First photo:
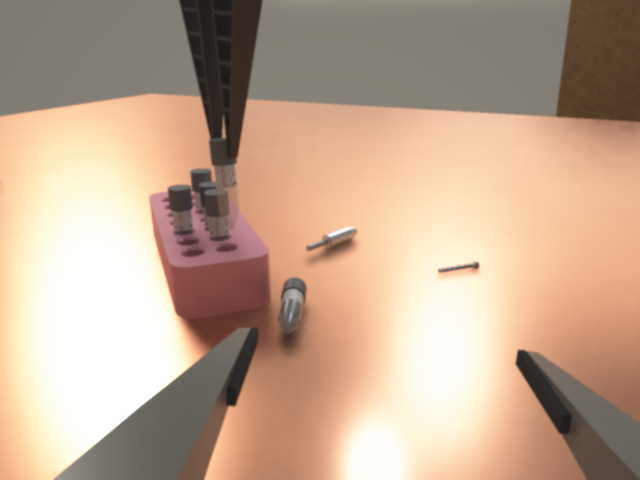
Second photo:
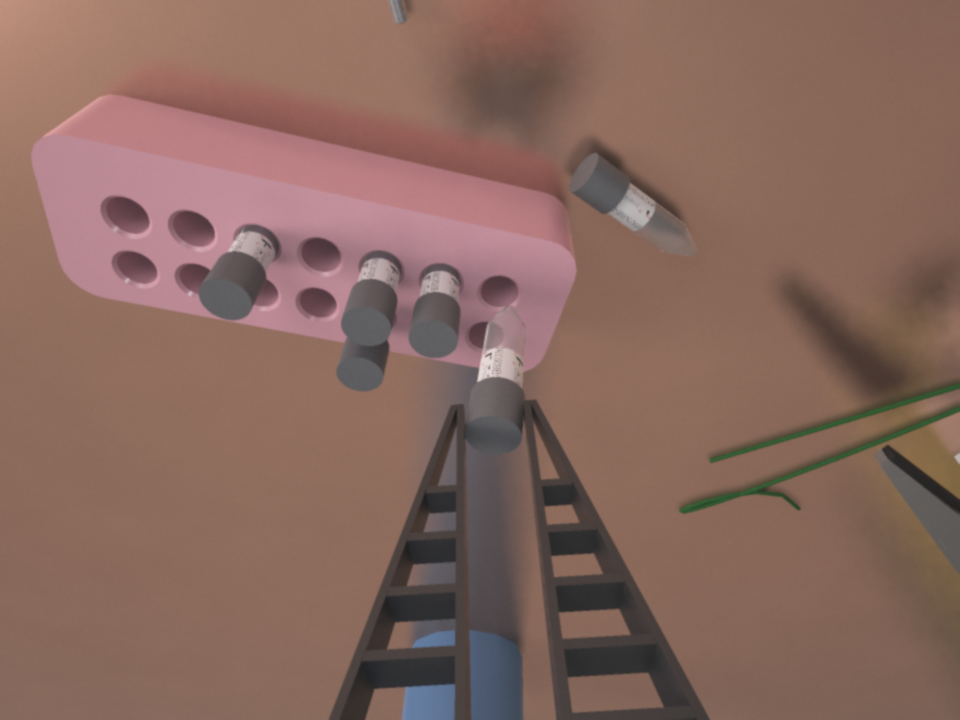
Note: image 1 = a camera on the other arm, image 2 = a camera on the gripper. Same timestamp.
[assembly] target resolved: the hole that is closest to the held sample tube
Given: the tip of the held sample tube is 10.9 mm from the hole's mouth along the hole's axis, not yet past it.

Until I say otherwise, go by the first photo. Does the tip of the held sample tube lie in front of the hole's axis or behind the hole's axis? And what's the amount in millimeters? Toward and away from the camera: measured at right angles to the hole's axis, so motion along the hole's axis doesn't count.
In front, 1.5 mm

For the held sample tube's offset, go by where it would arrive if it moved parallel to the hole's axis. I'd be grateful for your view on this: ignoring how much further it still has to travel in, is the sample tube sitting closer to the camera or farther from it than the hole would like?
closer

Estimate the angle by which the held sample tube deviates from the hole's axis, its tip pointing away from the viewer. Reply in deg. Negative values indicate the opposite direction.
-4.3

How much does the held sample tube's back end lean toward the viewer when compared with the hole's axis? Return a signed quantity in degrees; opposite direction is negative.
-4.3

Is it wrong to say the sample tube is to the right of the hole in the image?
No

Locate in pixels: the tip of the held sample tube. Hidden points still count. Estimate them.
(231, 228)

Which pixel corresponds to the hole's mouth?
(225, 247)

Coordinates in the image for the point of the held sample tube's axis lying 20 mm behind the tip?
(227, 191)

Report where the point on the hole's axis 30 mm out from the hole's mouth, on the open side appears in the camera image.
(221, 193)

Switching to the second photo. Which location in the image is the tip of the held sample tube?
(509, 308)

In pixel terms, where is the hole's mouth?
(499, 293)

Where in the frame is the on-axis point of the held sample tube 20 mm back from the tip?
(503, 356)

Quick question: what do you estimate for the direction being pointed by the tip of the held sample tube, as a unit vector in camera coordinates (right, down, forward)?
[0.11, -0.66, 0.74]

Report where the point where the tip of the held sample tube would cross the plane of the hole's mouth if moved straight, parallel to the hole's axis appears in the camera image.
(509, 286)

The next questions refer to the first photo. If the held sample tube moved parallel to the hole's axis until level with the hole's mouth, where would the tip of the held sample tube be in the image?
(232, 248)

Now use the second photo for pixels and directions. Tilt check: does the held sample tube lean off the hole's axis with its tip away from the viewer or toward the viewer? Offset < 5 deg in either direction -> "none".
none
